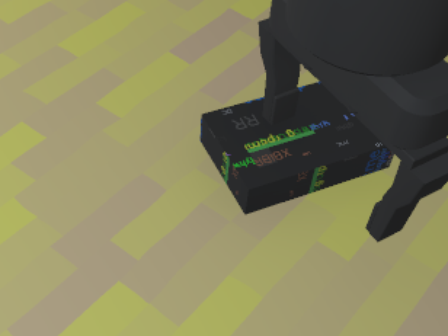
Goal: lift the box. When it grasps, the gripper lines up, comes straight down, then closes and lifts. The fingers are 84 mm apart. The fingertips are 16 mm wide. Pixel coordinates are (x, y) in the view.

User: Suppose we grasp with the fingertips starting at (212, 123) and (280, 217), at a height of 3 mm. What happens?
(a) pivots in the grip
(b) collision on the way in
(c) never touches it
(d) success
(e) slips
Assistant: d
